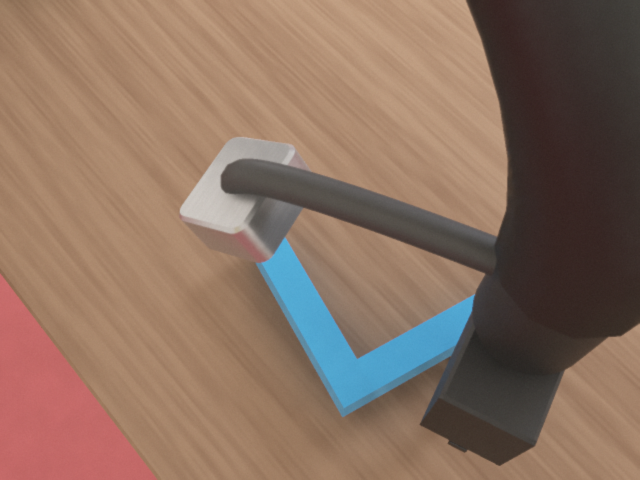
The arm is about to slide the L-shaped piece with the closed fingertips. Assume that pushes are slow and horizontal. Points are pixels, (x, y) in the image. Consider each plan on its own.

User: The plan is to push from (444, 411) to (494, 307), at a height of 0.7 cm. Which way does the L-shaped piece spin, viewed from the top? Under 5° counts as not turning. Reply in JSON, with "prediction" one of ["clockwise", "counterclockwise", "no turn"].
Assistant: {"prediction": "counterclockwise"}

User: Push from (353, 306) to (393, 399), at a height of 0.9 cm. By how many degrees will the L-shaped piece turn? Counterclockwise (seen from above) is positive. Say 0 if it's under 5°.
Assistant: 0

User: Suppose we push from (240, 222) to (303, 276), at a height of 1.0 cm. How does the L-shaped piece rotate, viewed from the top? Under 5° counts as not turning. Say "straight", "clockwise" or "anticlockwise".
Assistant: straight

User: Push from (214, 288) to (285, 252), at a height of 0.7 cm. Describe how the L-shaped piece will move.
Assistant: It slides, and turns clockwise by about 15° (seen from above).

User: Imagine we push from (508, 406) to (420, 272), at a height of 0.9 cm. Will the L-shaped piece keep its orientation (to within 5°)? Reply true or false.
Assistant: false

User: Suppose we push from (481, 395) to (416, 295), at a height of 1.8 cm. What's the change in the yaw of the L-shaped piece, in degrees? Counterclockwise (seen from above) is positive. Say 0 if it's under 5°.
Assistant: 24

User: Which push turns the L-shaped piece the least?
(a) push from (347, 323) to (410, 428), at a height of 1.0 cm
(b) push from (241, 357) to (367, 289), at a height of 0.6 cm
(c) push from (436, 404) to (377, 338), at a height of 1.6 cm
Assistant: (c)

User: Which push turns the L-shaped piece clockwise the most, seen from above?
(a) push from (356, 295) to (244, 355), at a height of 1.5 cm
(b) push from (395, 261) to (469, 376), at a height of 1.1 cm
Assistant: (b)

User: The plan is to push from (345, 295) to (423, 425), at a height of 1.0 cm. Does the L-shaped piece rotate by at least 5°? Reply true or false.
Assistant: false

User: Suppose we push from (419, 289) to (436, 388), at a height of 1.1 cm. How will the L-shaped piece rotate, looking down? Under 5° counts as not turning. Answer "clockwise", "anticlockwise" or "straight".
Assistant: clockwise
